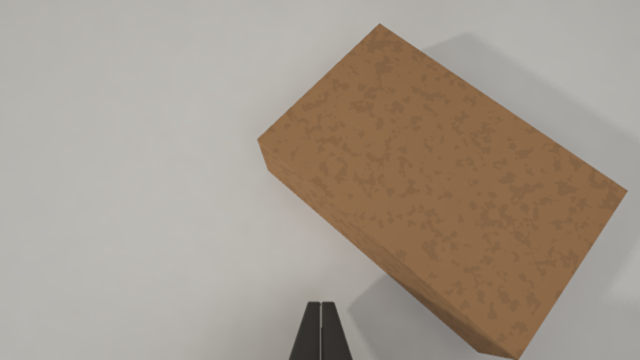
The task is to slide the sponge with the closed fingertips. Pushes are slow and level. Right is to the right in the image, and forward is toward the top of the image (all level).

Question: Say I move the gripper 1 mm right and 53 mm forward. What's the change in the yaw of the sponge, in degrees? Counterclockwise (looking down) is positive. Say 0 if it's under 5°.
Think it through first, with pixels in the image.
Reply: The push goes from [321, 311] to [323, 159].
In the image, it goes mostly up.
The center of mass is at [426, 179].
The push's line passes left of the center of mass.
Pushing up, left of the center of mass, turns it clockwise.
Answer: -18

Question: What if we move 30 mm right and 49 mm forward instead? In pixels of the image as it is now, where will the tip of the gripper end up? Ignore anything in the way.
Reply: [404, 169]

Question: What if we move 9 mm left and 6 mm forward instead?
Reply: [293, 291]

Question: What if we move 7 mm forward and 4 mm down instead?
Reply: [321, 290]

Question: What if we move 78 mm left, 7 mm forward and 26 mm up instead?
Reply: [25, 280]
